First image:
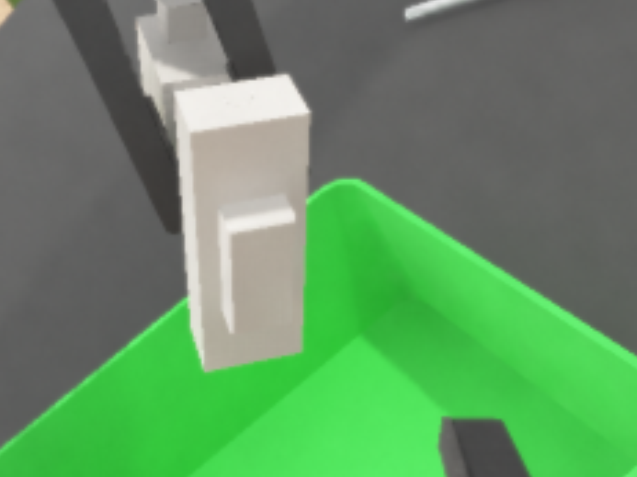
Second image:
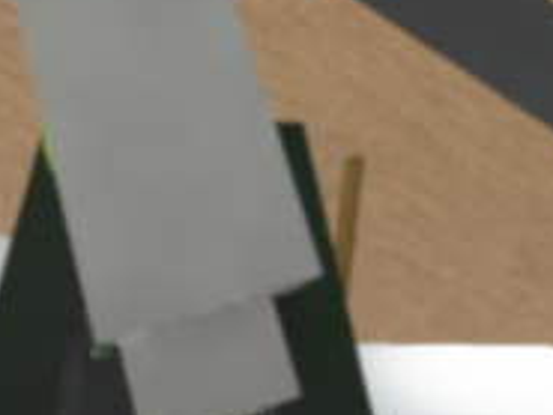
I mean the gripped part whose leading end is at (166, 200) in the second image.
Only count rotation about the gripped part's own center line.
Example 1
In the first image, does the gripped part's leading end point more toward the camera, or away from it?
toward
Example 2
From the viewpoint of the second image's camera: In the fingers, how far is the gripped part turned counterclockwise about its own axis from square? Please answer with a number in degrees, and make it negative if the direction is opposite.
16
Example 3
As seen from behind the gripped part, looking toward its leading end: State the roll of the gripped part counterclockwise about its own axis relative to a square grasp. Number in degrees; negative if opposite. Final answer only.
16
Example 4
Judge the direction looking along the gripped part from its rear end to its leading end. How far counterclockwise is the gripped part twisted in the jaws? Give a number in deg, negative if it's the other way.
16
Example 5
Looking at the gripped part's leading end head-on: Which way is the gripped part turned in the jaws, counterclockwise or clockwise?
clockwise
